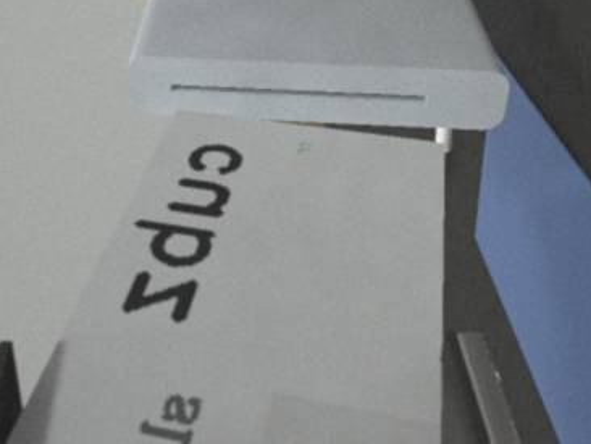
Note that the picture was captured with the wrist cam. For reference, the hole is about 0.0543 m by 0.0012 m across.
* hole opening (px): [298, 93]
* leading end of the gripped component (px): [306, 126]
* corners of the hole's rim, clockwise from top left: [177, 85], [421, 96], [420, 101], [177, 90]
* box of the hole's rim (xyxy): [177, 85, 421, 101]
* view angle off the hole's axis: 33°
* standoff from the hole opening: 12.8 mm
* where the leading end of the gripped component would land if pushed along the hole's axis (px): [304, 91]
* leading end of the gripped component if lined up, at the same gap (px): [299, 129]

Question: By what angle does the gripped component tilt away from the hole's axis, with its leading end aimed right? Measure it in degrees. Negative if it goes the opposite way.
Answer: 10

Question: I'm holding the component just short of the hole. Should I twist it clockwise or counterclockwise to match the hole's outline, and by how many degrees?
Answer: Clockwise, 2 degrees.

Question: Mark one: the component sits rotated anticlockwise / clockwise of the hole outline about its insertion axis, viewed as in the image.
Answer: anticlockwise

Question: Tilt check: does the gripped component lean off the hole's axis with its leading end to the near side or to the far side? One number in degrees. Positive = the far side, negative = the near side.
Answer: 1
